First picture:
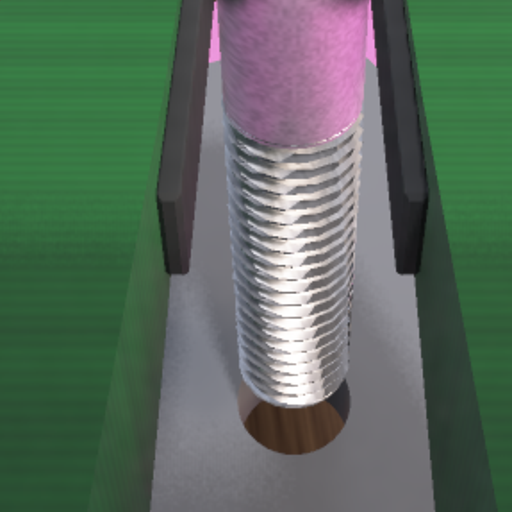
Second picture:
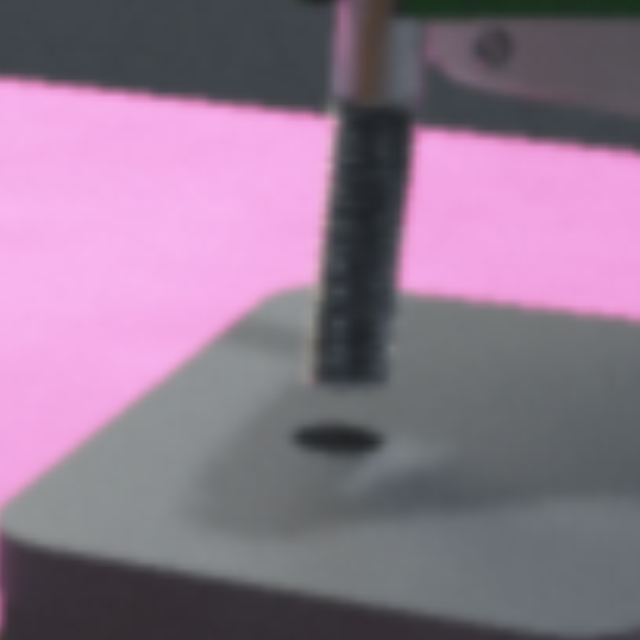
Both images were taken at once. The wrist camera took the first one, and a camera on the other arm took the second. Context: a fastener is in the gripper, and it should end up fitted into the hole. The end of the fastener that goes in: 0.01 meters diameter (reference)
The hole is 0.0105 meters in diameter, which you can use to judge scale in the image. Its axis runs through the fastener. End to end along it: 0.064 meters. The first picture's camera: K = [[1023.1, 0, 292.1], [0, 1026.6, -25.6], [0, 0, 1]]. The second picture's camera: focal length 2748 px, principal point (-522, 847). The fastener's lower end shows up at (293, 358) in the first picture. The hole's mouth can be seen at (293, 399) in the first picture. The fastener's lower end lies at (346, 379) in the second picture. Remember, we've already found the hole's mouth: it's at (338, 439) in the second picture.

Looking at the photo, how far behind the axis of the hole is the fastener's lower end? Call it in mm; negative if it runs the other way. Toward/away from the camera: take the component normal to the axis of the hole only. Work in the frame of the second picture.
0
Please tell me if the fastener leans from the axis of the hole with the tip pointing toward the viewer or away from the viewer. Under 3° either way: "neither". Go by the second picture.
neither
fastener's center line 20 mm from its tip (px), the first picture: (293, 212)
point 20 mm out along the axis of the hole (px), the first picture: (294, 267)
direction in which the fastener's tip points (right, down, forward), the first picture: [0.00, 0.79, 0.62]
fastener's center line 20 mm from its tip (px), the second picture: (365, 206)
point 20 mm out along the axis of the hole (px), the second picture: (356, 269)
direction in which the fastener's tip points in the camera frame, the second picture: [0.04, 0.88, 0.47]
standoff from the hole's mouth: 7 mm
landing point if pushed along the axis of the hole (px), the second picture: (339, 438)
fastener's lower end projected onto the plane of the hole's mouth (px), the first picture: (293, 400)
